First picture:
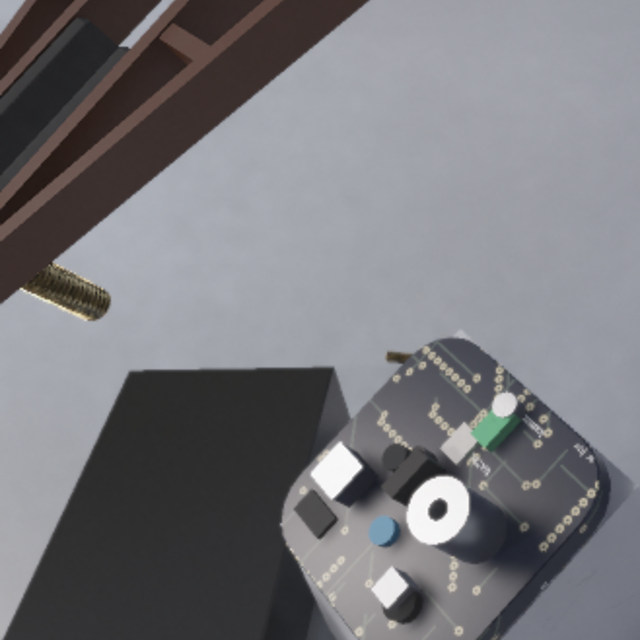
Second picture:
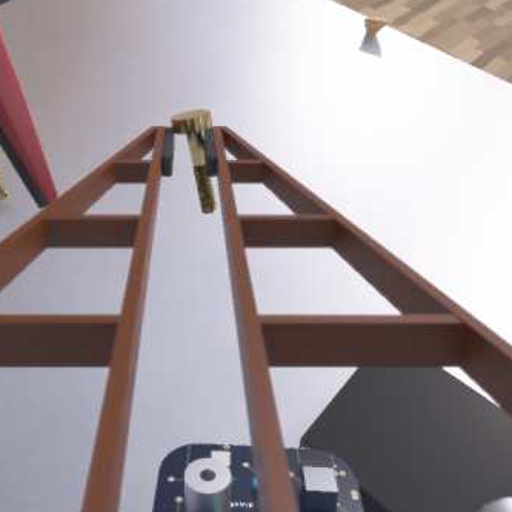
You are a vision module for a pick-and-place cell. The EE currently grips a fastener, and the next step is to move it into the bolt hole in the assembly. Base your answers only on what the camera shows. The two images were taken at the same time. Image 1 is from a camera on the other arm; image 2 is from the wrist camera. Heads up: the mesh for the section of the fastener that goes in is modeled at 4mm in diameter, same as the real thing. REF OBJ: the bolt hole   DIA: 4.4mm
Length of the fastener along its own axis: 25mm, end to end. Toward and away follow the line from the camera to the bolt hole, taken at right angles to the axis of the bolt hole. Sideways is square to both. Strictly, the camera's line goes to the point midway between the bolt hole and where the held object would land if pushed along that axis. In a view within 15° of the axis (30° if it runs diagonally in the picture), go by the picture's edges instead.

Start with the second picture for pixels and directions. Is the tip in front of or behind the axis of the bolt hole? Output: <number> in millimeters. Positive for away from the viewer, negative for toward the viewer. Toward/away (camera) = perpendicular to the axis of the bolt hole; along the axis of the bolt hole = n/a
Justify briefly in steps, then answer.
The second picture: tip at (209, 211), bolt hole at (207, 475)
The first picture: tip at (96, 305), bolt hole at (438, 509)
Let g be the gap along the axis, d the offset away from the second picture's camera, and s the offset to the right in the second picture
s ≈ 0.0 mm
In the second picture it looks 57.0 mm out along the axis: 0.75 g + 0.66 d = 57.0
In the first picture it looks -1.1 mm across the axis (down is positive): 0.98 d - 0.21 s = -1.1
Solving: g = 77.0 mm, d = -1.1 mm
So: -1.1
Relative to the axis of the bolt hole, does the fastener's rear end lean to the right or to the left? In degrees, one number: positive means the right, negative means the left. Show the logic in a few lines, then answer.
Tip at (209, 211)
20 mm back along its center line: (193, 133)
If it were straight, that would be at (210, 132)
The difference has a component of 16.3 px to the left
At about 4.19 px/mm, that's 16.3 / 4.19 = 3.9 mm
Its rear end leans asin(3.9 / 20) = 11° that way, so its tip points to the right
So: -11
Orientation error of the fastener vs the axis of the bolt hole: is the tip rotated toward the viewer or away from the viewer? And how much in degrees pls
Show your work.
If it were straight, the fastener would be seen about 69° from end-on
It's seen about 70° from end-on
Its rear end leans 70 - 69 = 1° away from the viewer, so its tip points toward the viewer
So: 1° toward
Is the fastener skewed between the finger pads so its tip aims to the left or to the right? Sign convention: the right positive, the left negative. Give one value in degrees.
11
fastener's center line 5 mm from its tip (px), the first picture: (61, 288)
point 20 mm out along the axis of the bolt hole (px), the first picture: (377, 475)
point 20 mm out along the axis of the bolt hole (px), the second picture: (208, 411)
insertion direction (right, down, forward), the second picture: [0.00, 0.97, 0.23]
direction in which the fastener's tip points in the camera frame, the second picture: [0.19, 0.96, 0.20]
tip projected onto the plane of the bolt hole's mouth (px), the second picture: (207, 478)
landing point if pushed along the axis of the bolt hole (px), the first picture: (442, 505)
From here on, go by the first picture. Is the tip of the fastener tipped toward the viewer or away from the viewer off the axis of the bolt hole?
away
